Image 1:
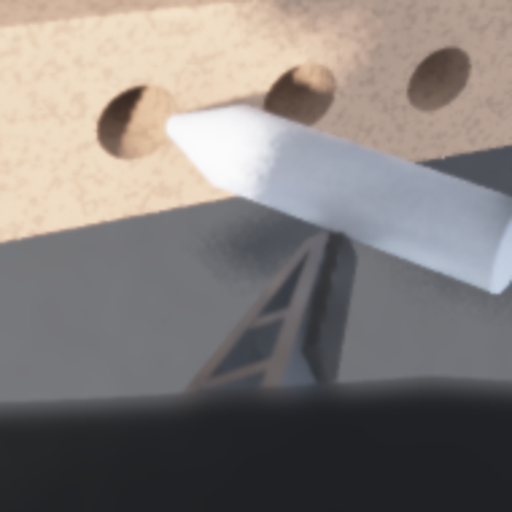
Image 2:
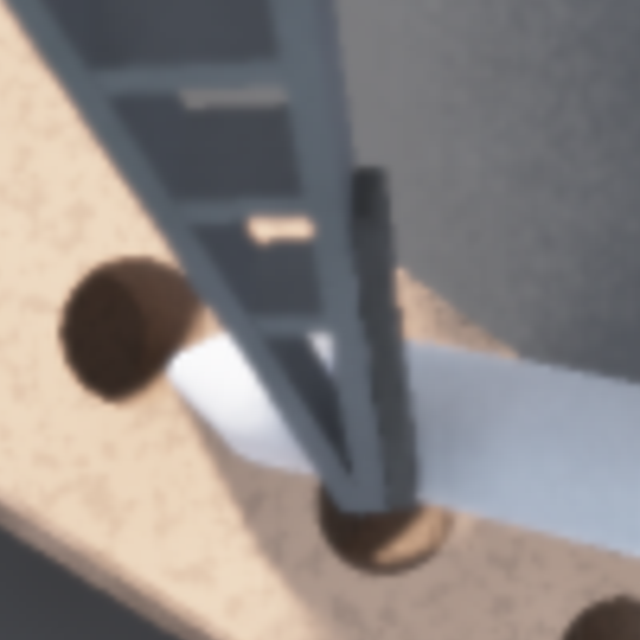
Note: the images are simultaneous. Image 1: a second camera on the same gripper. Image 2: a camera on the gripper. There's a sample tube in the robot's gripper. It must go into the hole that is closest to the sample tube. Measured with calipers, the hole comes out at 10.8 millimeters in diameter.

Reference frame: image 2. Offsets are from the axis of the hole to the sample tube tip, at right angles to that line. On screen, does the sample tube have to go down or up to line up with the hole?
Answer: Up
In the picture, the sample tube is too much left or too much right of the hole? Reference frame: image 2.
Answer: Too much right
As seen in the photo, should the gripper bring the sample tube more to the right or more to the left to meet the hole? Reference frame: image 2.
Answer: It should bring it more to the left.
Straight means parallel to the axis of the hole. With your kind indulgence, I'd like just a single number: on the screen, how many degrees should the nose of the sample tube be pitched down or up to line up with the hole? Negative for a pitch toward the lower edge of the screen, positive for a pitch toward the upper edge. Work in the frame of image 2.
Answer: -9°
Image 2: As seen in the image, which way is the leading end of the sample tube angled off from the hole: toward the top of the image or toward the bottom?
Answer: top
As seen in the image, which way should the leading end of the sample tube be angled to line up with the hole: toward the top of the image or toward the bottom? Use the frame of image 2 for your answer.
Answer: bottom
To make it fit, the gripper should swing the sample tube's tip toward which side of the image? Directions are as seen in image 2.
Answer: Right
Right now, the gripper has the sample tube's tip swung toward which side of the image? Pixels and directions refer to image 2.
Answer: Left
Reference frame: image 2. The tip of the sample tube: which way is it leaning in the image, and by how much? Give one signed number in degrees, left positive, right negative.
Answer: 28°
